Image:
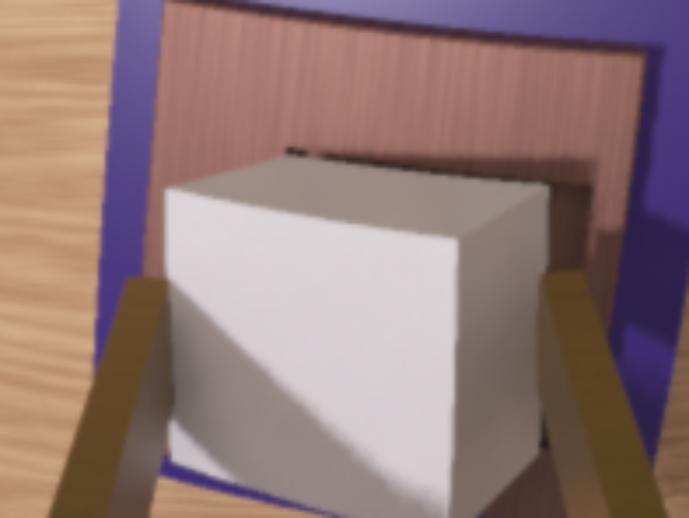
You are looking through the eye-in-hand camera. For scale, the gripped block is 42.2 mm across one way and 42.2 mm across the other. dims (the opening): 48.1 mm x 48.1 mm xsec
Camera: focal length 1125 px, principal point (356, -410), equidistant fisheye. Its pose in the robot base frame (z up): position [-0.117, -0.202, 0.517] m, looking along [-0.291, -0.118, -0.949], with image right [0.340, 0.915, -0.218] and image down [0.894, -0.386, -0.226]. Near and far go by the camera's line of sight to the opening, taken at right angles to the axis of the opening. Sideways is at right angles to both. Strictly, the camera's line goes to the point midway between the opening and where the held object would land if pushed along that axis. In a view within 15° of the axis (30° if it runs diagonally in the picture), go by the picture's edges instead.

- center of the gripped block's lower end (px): (409, 304)
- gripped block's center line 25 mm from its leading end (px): (317, 357)
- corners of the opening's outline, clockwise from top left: (285, 146), (593, 184), (552, 449), (261, 403)
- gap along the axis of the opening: 12.2 mm
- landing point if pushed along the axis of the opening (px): (422, 275)
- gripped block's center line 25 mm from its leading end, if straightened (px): (373, 375)
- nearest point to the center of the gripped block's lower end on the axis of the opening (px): (406, 336)
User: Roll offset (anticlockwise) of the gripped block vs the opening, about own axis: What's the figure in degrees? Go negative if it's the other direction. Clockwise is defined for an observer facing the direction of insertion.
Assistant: +6
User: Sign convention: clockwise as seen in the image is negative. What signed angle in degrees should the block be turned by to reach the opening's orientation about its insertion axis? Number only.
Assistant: -6
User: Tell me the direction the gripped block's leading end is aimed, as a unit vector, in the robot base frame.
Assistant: [0.15, 0.27, -0.95]
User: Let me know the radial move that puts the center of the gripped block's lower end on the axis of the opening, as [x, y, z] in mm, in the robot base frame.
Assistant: [5.0, -2.2, 0.0]
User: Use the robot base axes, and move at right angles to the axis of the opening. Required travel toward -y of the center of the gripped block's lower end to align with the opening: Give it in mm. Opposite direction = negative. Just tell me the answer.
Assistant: +2.2
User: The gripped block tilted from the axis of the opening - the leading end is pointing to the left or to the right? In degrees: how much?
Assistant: right, 18 deg
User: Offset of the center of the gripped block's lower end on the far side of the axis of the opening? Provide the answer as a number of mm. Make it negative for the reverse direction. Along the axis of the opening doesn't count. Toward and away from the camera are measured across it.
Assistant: -5.2
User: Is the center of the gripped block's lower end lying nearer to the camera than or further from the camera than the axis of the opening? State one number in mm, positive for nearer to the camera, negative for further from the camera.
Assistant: +5.2
